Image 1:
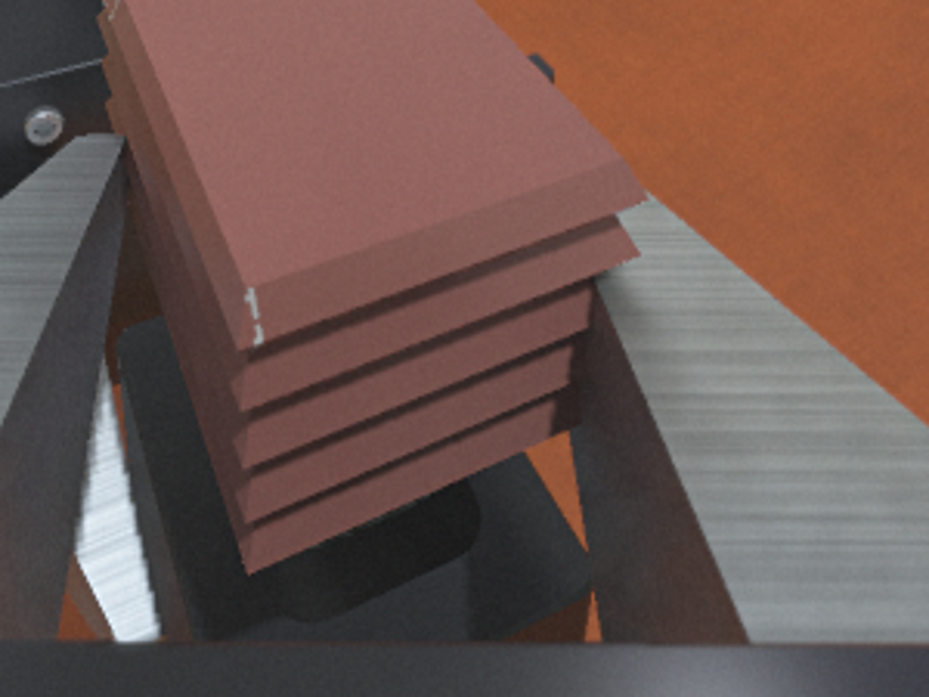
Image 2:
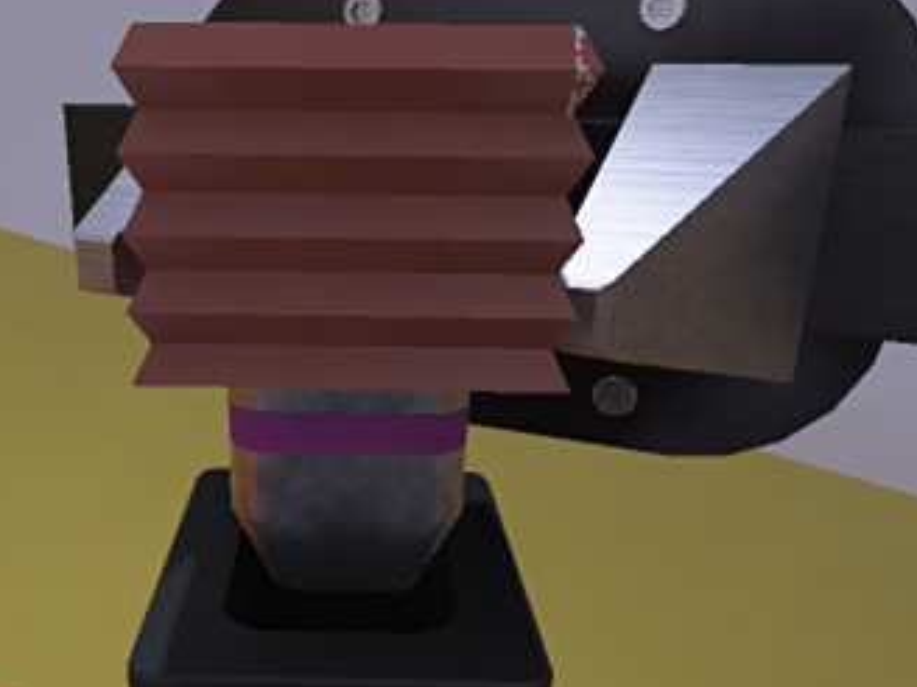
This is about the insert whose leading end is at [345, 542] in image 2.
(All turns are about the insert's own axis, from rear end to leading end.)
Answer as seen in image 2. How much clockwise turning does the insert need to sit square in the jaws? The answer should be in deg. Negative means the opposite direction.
23

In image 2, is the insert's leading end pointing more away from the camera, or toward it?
away
